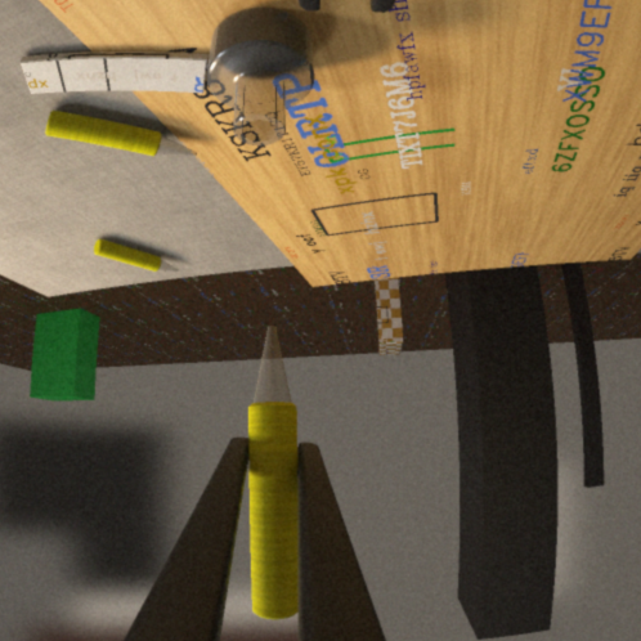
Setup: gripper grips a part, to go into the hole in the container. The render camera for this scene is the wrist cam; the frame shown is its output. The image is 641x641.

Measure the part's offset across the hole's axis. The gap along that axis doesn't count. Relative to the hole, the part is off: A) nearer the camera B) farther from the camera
A
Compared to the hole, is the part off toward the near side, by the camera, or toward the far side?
Toward the near side, 5.2 mm.
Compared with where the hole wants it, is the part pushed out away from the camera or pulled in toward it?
Pulled in
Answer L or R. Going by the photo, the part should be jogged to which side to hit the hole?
L
